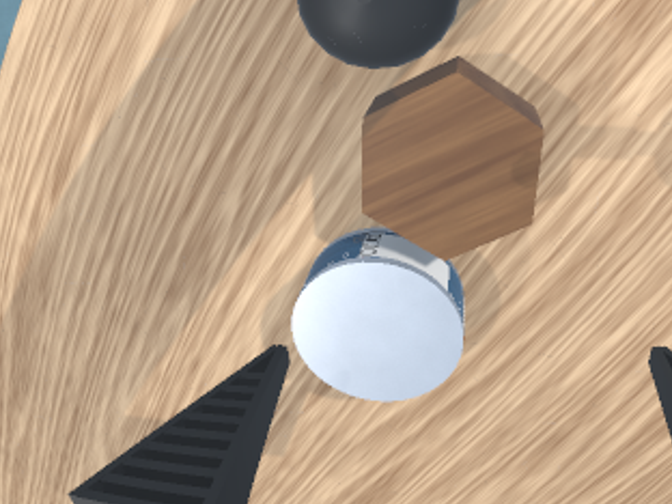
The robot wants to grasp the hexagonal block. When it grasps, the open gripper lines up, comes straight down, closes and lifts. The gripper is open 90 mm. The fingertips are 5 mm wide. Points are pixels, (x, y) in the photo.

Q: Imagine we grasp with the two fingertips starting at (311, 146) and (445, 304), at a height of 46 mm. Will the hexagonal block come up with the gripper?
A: No.
